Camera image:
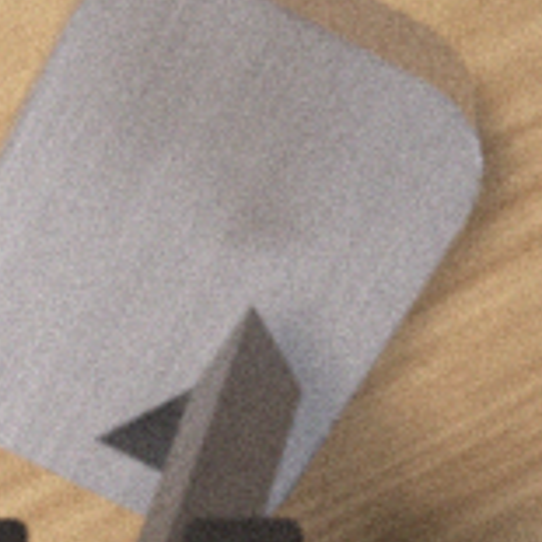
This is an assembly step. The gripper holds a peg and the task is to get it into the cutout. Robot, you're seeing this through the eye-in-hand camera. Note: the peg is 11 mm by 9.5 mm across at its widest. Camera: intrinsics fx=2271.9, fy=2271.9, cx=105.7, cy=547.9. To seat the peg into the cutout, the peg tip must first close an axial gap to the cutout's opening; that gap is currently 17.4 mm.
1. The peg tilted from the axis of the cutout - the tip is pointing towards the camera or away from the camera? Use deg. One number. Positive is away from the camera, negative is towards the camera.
-5.6
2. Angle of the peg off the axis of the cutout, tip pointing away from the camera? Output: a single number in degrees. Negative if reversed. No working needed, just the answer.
-5.6
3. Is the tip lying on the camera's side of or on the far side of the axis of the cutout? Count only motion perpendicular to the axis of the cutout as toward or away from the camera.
camera's side
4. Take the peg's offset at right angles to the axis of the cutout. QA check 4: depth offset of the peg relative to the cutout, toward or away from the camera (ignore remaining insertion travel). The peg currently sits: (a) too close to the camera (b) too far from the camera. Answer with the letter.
a
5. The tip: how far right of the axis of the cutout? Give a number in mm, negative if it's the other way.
8.2
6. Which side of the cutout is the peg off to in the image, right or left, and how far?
Right, 8.2 mm
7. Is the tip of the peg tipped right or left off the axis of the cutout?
right
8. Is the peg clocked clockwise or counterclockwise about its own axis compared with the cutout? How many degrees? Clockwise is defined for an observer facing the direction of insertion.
26.9° counterclockwise
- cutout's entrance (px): [162, 439]
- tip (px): [251, 357]
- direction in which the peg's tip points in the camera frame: [0.23, -0.57, 0.79]
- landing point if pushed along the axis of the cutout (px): [258, 285]
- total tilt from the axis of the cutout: 8.8°
